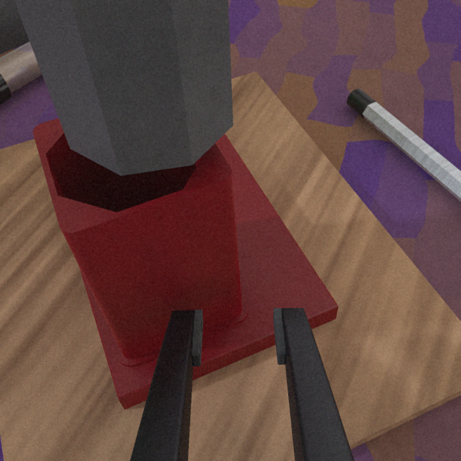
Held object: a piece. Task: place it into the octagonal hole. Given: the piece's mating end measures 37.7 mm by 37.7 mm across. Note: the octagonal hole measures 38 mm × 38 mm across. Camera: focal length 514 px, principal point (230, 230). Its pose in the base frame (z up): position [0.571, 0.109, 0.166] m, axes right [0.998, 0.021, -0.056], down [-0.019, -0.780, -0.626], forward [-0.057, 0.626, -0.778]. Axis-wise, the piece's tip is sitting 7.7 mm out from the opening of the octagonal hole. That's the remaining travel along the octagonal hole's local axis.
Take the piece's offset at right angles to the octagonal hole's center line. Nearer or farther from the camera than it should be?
farther
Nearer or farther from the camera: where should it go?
nearer
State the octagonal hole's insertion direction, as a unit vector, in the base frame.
[0.00, 0.00, -1.00]
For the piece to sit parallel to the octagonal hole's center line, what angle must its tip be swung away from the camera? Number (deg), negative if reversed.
-1
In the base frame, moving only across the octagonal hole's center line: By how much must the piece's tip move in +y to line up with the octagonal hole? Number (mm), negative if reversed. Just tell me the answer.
-3.3
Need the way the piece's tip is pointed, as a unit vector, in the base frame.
[-0.02, 0.01, -1.00]
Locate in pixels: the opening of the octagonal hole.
(127, 149)
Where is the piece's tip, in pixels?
(150, 115)
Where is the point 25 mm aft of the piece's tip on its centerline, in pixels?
(130, 16)
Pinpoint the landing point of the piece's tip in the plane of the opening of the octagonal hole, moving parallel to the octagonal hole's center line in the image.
(155, 139)
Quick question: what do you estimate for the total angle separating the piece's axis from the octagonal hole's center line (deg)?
1 degree
